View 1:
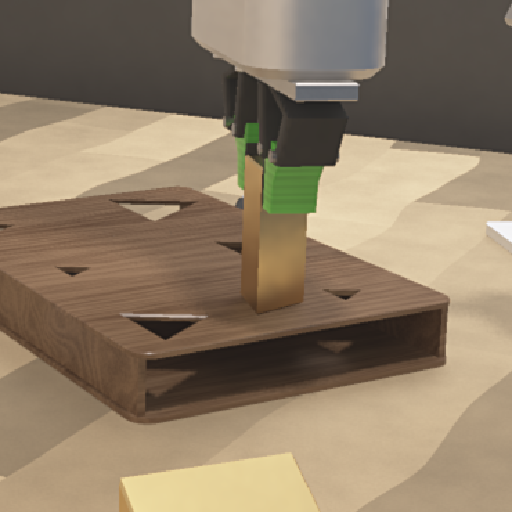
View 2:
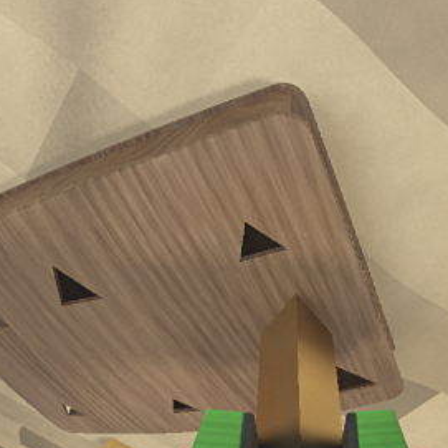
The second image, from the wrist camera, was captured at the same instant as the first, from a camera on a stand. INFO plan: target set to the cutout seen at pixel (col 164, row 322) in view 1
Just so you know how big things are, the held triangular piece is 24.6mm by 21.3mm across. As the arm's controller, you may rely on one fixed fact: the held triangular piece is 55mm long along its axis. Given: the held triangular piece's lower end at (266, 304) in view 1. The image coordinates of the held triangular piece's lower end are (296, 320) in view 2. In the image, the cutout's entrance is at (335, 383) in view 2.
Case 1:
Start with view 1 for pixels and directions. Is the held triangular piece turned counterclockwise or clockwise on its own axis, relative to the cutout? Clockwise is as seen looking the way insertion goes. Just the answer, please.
clockwise
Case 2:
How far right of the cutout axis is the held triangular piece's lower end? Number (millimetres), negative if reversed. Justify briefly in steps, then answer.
Tip at (266, 304), cutout at (164, 322)
Gap along the axis ≈ 0.1 mm
Pushed straight in, it lands at (266, 305)
Its miss has a component of 101.5 px right
Scale that way ≈ 2.74 px/mm
Offset = 101.5 / 2.74 = 37.0 mm
Final answer: +37.0
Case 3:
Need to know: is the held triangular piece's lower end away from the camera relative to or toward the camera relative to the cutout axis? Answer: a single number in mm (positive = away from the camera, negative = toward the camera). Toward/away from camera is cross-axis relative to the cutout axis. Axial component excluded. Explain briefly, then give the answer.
View 1: tip at (266, 304), cutout at (164, 322)
View 2: tip at (296, 320), cutout at (335, 383)
Let g be the gap along the axis, d the offset away from view 1's camera, and s the offset to the right in view 1
s ≈ 37.1 mm
In view 1 it looks 7.9 mm out along the axis: 0.95 g + 0.32 d - 0.01 s = 7.9
In view 2 it looks -10.8 mm across the axis (right is positive): -0.94 d + 0.34 s = -10.8
Solving: g = 0.3 mm, d = 24.9 mm
Final answer: +24.9
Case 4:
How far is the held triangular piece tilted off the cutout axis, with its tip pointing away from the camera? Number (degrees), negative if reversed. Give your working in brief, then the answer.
If it were straight, the held triangular piece would be seen about 72° from end-on
It's seen about 72° from end-on
Its back end leans 72 - 72 = 0°
Final answer: 0
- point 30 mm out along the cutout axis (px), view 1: (166, 242)
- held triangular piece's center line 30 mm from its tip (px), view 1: (269, 227)
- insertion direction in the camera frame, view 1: [-0.01, 0.98, 0.21]
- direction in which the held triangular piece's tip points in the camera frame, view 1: [-0.01, 0.98, 0.21]
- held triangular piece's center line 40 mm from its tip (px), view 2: (299, 426)
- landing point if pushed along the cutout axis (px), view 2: (296, 319)
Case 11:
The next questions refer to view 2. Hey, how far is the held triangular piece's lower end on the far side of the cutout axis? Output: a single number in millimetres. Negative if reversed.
-43.0
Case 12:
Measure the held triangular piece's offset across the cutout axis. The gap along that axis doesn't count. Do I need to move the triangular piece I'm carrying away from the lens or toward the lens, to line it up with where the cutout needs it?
I need to move it away from the lens.
